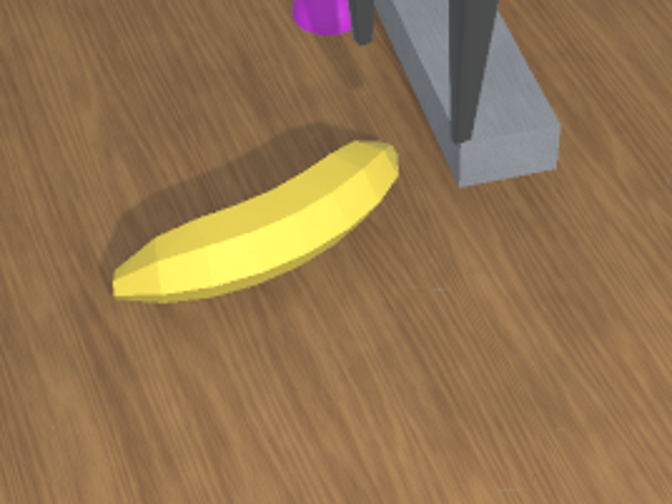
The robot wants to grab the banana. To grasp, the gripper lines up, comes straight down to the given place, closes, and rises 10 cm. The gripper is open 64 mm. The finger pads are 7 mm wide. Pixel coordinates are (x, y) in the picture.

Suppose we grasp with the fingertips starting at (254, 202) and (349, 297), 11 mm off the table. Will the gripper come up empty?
No.
